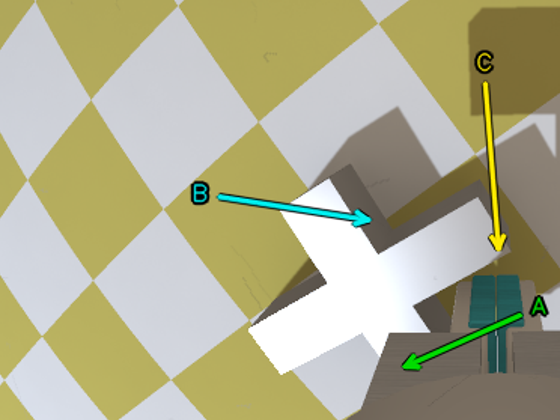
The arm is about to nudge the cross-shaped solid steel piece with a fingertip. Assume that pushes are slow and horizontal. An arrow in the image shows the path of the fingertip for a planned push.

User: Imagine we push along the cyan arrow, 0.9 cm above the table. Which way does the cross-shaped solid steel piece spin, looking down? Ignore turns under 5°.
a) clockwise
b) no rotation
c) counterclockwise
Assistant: a
